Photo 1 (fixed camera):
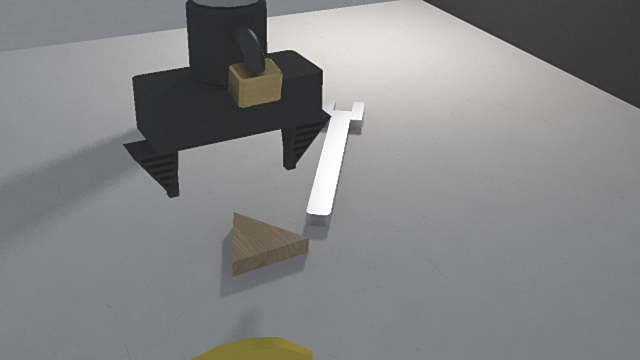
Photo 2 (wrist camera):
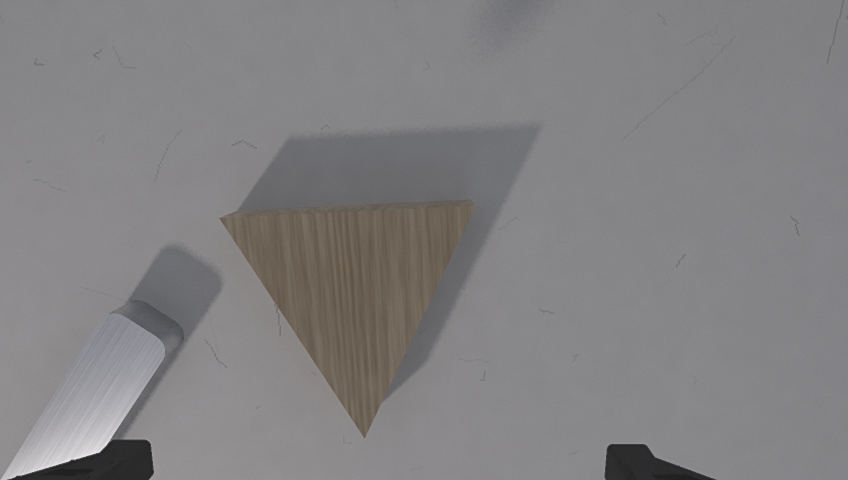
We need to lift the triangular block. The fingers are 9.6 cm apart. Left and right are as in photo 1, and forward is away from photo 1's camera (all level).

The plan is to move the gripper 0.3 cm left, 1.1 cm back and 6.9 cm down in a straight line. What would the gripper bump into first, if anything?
The table
